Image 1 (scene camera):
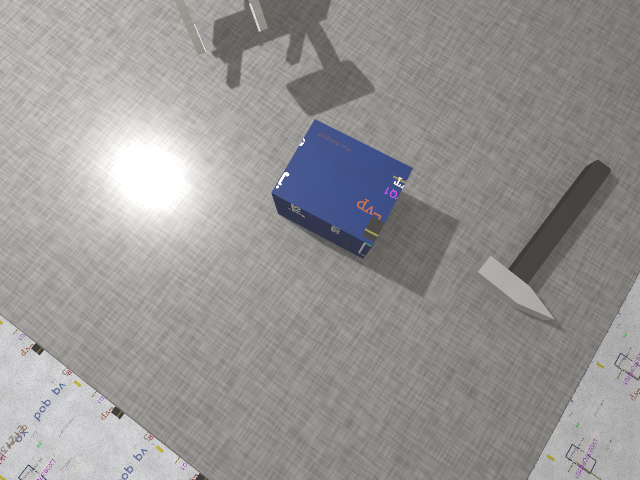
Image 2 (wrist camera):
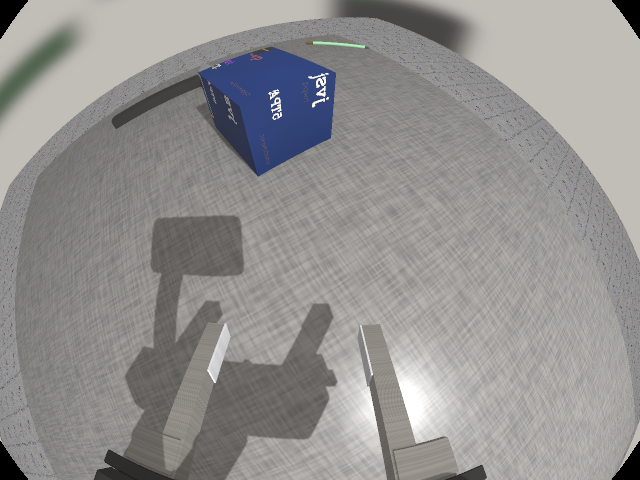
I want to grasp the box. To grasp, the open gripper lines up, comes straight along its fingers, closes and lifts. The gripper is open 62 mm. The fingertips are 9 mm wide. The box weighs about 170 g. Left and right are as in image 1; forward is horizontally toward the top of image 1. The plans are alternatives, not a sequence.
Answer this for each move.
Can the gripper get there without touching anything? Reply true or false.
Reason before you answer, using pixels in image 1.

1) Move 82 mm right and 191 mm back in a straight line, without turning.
Path of the gripper's tip: [233, 41] to [307, 211]
Height above the table: 46 mm to 46 mm
After 131 mm, a finger hits the box at [315, 131].
Answer: false

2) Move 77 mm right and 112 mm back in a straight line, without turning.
Path of the gripper's tip: [233, 41] to [303, 138]
Height above the table: 46 mm to 46 mm
Nothing is in the way.
Answer: true

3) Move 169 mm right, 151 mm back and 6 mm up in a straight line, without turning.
Path of the gripper's tip: [233, 41] to [393, 171]
Height above the table: 46 mm to 52 mm
After 150 mm, a finger hits the box at [310, 137].
Answer: false
